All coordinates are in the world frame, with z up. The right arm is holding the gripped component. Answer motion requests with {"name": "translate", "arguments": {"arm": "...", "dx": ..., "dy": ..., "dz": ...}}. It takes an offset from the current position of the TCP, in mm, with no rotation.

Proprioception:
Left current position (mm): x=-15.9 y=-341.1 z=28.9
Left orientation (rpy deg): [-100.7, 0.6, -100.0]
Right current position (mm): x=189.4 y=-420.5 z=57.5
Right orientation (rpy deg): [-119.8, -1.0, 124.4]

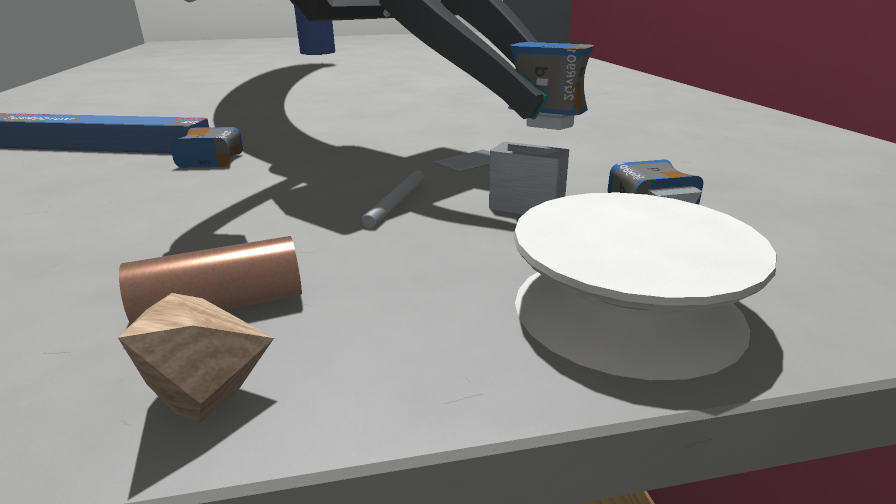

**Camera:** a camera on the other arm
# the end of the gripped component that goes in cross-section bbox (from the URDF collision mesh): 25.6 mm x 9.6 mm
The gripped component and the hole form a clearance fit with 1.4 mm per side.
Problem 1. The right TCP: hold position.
{"name": "translate", "arguments": {"arm": "right", "dx": 0.0, "dy": 0.0, "dz": 0.0}}
